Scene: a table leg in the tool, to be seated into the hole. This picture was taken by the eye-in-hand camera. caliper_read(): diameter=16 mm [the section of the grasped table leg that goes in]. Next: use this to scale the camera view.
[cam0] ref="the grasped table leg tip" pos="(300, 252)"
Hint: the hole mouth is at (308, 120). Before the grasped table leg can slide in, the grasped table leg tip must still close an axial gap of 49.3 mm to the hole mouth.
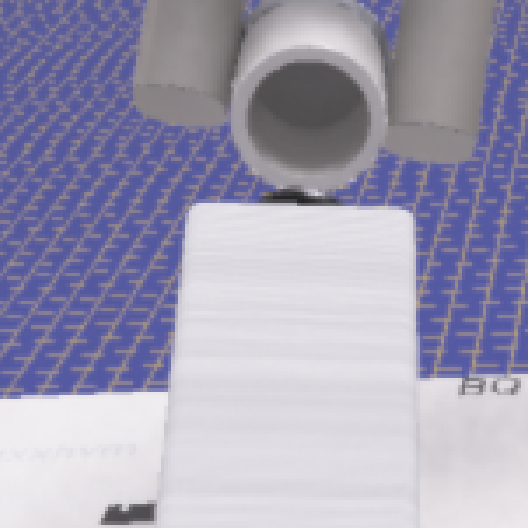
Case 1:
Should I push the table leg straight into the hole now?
No. Tilt the table leg's back end 6 degrees away from the camera, pivoting on its tip. Then slide it straight in.

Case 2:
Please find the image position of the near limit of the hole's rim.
(310, 60)

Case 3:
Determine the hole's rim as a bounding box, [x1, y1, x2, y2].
[246, 60, 370, 178]

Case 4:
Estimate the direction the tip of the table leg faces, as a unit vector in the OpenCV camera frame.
[-0.01, -0.30, 0.95]

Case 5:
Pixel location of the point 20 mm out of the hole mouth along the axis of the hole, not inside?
(306, 168)

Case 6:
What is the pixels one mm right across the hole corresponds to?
7.3

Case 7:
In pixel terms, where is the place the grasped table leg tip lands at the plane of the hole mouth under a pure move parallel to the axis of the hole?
(306, 118)
